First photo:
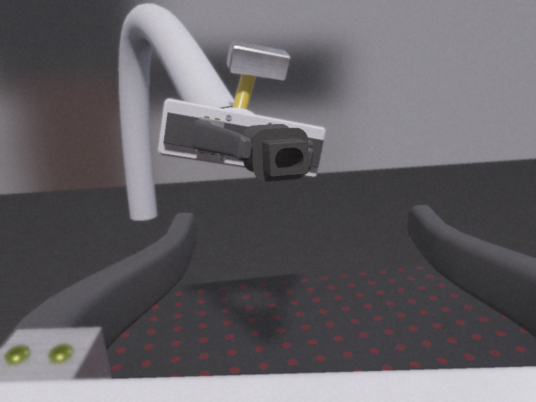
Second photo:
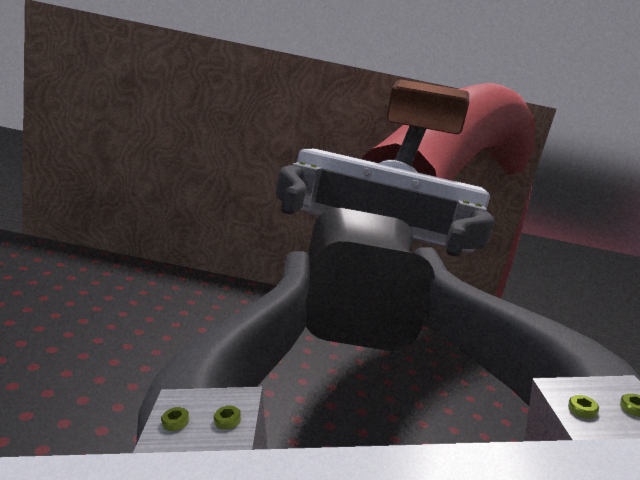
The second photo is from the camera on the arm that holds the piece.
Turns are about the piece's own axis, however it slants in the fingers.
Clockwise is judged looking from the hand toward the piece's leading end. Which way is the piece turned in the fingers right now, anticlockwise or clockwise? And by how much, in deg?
12.8 deg clockwise
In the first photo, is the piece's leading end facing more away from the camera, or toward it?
toward
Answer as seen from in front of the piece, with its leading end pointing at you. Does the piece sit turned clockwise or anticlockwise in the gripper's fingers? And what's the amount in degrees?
12.8 deg anticlockwise
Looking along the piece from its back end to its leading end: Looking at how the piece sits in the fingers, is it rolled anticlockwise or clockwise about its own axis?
clockwise
